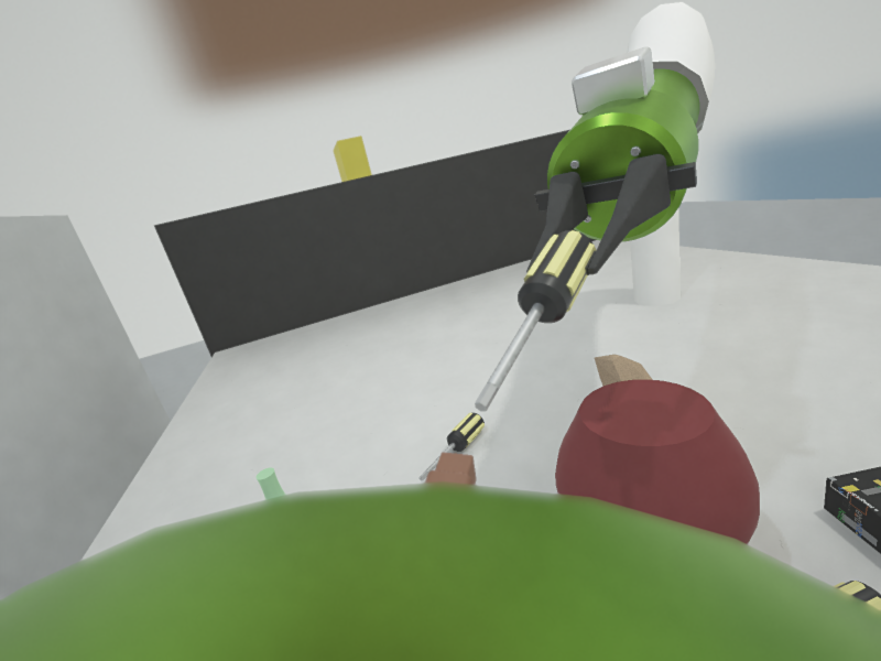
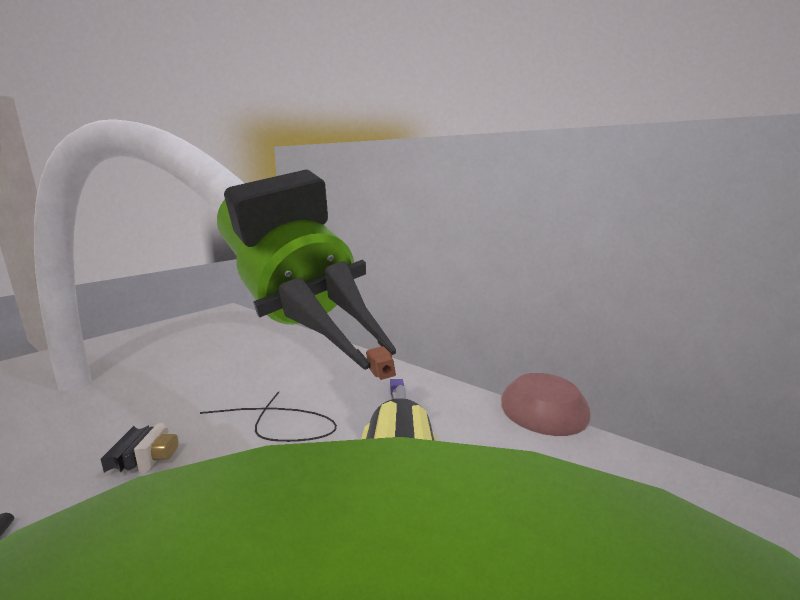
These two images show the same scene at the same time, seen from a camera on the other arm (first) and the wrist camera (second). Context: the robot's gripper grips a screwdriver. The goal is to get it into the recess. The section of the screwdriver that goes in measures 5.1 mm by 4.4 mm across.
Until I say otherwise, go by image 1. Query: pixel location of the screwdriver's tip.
(480, 407)

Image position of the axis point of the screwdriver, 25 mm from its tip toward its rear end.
(508, 359)

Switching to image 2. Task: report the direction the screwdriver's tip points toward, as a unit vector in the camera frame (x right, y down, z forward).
[0.01, -0.01, 1.00]

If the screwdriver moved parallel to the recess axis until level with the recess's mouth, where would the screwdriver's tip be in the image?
(385, 371)

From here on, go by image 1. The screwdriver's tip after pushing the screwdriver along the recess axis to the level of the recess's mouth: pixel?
(462, 468)

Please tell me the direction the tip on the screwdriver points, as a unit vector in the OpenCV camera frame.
[-0.49, 0.64, -0.59]

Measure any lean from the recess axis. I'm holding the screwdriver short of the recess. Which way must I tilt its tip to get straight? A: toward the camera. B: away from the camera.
A

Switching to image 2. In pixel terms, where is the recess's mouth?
(386, 369)

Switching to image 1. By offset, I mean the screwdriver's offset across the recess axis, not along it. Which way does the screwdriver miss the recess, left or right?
right

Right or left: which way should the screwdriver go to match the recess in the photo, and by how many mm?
Left, 1 mm

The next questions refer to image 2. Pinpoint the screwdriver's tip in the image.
(400, 389)

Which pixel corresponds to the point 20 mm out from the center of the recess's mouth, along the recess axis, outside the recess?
(397, 381)

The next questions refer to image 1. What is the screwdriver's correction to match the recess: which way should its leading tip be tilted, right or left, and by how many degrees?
Right, 12 degrees

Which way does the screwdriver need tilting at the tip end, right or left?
Right

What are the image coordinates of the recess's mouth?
(458, 466)

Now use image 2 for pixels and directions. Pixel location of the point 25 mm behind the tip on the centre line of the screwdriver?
(400, 402)

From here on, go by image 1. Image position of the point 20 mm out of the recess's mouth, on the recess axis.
(472, 422)
